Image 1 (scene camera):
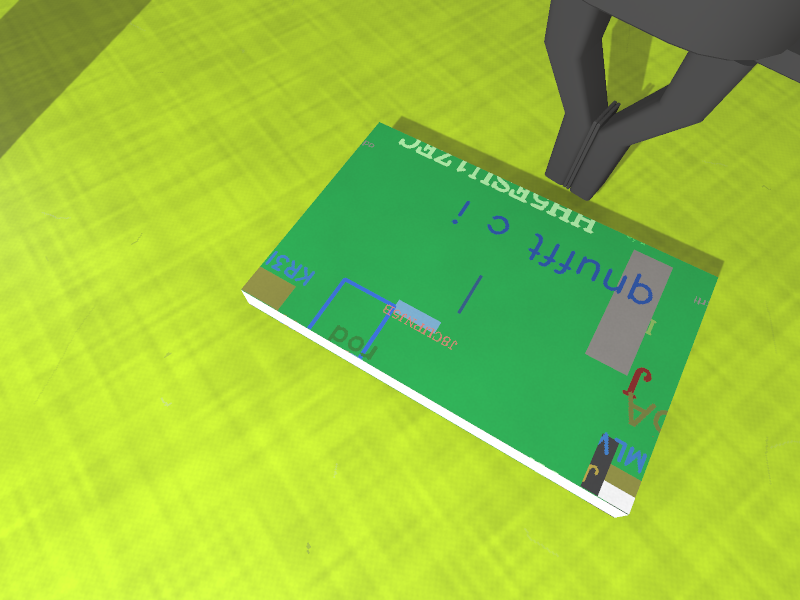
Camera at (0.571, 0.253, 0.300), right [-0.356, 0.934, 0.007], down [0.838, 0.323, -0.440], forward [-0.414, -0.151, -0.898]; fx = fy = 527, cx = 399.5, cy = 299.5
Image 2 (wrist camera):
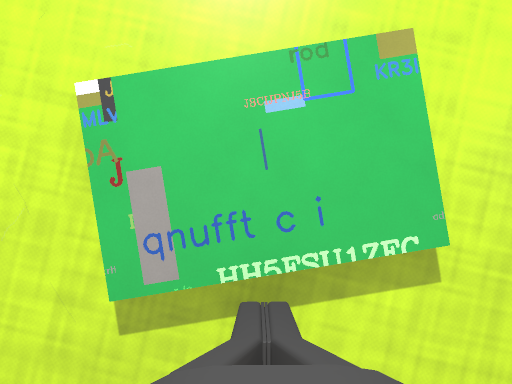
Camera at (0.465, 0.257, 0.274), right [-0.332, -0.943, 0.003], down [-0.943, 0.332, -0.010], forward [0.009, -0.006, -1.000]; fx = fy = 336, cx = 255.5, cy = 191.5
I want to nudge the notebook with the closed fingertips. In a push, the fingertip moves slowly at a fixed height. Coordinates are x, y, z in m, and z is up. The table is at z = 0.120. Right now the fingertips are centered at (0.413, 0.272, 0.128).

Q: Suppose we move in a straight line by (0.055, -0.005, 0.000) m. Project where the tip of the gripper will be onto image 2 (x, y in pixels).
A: (233, 196)

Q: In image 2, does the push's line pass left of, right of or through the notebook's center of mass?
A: Left of it

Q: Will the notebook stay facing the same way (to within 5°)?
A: No.
